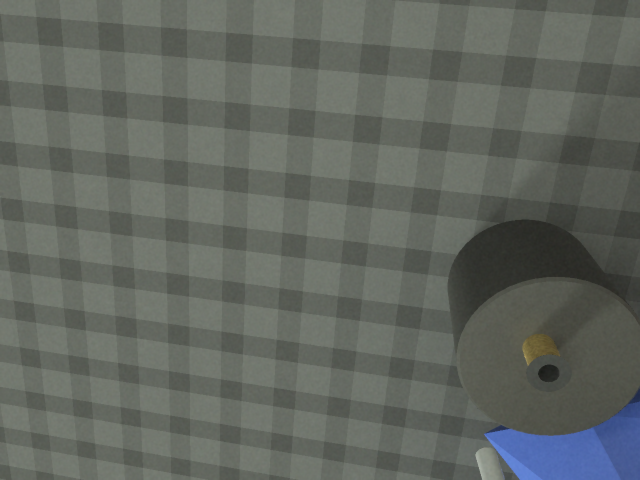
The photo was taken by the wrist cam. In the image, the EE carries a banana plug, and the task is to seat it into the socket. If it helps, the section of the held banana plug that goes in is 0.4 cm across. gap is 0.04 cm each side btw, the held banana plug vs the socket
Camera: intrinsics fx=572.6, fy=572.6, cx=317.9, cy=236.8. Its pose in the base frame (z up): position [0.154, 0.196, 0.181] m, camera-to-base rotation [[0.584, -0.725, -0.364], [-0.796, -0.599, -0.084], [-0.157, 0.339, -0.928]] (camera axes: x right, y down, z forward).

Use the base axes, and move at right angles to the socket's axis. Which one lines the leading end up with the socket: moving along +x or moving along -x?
+x
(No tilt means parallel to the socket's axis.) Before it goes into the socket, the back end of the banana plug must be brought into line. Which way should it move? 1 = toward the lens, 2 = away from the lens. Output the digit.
1
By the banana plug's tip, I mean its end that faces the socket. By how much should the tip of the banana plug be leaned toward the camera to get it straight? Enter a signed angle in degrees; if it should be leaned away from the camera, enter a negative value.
-12.6°
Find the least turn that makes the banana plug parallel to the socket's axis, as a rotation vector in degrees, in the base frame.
[-13, 3, 0]
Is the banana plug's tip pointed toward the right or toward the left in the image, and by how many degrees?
Toward the left, 5.1°
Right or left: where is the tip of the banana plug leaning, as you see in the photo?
left
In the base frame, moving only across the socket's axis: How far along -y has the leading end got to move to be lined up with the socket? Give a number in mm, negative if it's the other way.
11.8
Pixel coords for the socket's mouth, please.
x=548, y=373
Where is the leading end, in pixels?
x=485, y=451
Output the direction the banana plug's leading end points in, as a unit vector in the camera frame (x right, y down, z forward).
[0.00, -0.50, 0.86]
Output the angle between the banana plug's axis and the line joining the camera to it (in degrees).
52.4°
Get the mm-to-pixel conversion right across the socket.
4.6
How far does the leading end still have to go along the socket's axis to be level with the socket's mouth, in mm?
25.5 mm
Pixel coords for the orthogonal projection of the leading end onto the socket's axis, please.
x=578, y=448
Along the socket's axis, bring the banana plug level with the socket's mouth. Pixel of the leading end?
x=472, y=377
